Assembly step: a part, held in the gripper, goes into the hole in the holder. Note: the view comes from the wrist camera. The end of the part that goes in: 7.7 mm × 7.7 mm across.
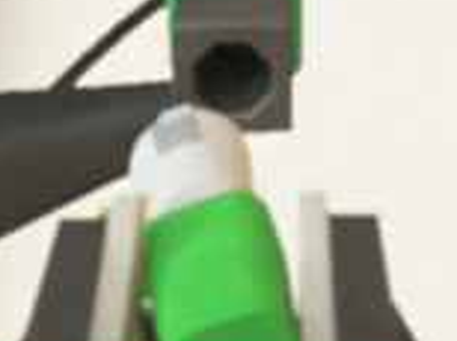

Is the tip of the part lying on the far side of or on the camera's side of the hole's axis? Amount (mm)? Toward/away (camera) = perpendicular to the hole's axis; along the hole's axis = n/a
5.4 mm to the far side
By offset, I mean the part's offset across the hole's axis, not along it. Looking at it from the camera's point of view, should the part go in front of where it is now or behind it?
front
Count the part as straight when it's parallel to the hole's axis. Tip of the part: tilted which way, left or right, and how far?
3.9° to the left
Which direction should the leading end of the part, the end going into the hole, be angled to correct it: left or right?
right
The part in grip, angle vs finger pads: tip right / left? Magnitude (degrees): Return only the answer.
5.4° left
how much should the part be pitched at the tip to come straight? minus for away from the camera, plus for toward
+16.0°
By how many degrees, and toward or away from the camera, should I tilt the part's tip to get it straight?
16.0 degrees, toward the camera.
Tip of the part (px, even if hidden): (185, 141)
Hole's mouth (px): (232, 80)
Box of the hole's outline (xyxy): [193, 44, 271, 115]
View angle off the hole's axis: 24.8°
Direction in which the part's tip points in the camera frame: [-0.09, -0.03, 1.00]
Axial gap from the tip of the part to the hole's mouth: 5.1 mm
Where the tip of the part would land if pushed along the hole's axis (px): (187, 120)
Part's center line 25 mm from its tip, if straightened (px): (174, 257)
